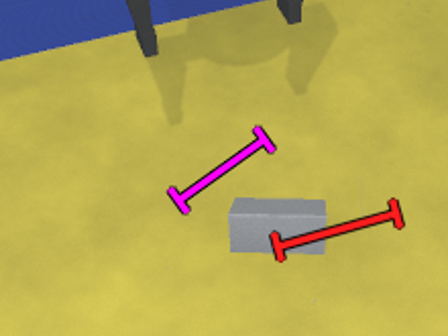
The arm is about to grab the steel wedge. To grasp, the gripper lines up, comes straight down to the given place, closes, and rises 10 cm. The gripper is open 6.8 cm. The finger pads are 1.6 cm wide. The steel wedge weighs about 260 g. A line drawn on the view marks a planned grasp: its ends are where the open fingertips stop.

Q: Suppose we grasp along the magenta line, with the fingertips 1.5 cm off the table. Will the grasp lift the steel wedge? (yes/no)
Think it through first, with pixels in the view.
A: Open fingertips: [178, 200] and [264, 139]
Way in: clear.
Between the pads: nothing. They close 1.6 cm to the side of it.
Answer: no
